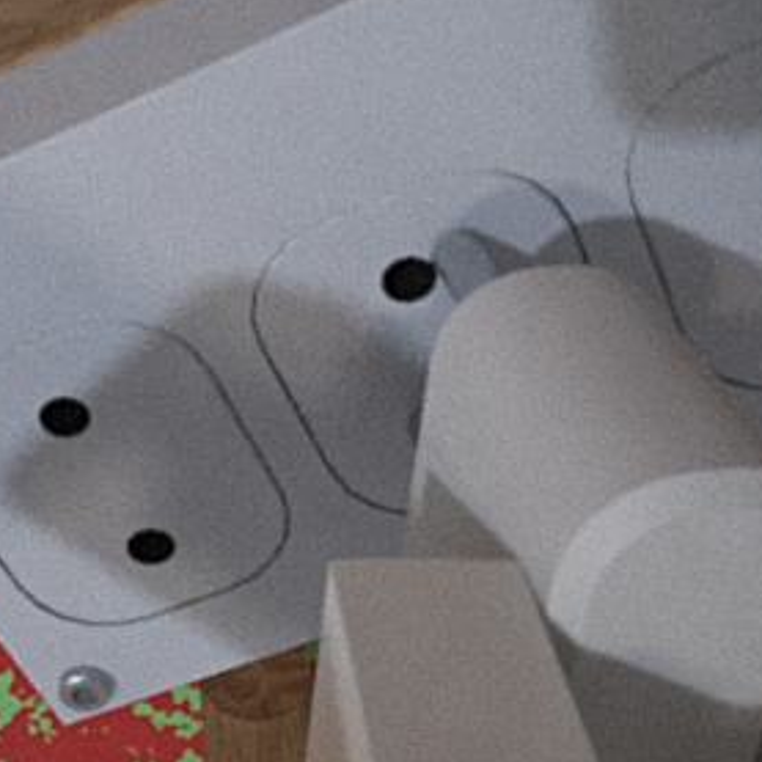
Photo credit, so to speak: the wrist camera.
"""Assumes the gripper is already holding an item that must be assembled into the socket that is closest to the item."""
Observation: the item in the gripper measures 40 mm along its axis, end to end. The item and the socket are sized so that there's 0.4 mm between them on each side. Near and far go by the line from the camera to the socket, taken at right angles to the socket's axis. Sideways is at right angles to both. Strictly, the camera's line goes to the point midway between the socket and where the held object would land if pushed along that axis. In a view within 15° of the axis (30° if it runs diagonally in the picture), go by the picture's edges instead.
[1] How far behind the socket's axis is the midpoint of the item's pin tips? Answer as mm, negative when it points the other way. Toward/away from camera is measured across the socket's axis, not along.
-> -3.3
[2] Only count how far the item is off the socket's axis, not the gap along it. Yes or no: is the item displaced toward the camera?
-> Yes
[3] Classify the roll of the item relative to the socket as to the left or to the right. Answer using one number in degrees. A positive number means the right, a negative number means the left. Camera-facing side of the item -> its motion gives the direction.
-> 27
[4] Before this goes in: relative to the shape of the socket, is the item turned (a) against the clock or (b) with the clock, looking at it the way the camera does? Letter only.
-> b
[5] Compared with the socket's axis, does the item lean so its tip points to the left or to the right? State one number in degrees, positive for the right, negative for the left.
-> -6
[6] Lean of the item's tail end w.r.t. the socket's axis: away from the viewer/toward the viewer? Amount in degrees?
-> 3° away
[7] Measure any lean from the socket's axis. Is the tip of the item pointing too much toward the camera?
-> Yes
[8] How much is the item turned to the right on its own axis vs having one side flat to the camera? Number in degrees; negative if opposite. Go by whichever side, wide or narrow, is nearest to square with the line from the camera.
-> 31
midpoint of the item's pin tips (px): (438, 337)
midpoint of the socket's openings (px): (445, 355)
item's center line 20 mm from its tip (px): (530, 495)
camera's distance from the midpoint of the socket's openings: 12.1 cm
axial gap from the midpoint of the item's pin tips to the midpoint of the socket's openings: 1.3 mm
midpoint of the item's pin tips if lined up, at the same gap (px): (448, 364)
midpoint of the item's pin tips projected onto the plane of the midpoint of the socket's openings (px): (435, 328)
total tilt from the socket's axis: 6°
